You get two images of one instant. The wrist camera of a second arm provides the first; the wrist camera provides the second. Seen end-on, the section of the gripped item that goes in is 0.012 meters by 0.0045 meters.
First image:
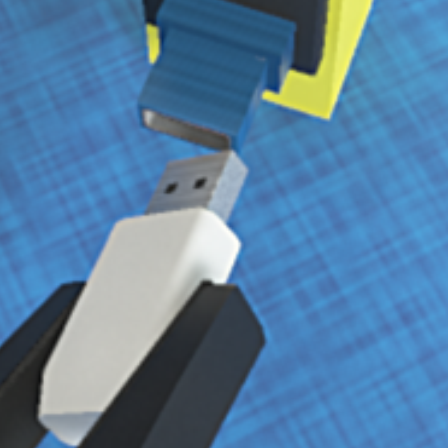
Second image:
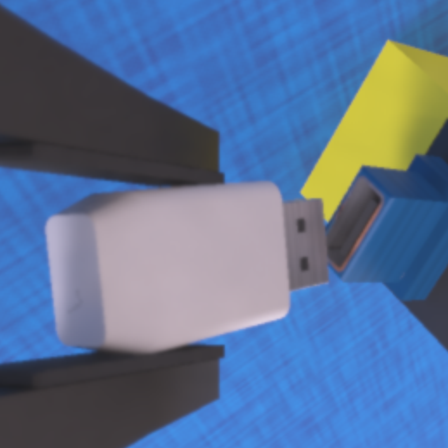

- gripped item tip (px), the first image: (208,165)
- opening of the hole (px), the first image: (187,131)
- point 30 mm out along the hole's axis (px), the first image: (104,324)
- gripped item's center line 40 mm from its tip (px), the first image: (97,412)
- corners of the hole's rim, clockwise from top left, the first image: (145,109), (228,136), (228,152), (147,126)
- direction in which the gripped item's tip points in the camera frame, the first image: [0.28, -0.68, 0.68]
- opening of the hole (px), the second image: (350,224)
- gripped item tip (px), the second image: (313,240)
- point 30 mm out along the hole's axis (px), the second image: (177,214)
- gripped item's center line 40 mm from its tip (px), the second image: (92,278)
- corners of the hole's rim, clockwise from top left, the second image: (361,177), (383,199), (340,269), (319,247)
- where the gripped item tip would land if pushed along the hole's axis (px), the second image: (329,241)
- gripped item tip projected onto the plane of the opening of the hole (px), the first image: (216,145)
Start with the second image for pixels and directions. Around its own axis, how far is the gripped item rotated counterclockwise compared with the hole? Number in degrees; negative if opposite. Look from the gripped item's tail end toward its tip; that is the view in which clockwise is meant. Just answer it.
39
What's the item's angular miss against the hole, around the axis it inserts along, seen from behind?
39 degrees counterclockwise
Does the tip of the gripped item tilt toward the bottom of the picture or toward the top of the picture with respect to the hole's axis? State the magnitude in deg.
up, 7°
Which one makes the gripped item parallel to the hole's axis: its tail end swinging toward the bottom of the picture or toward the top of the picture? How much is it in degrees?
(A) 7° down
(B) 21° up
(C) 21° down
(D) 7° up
D
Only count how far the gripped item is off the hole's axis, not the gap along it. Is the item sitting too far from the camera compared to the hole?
Yes
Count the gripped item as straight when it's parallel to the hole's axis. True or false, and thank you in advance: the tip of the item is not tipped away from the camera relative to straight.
False
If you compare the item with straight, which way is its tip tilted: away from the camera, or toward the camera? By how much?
Away from the camera, 9 degrees
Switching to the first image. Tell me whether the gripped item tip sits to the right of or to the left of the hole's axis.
right
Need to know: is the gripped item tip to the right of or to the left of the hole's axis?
right
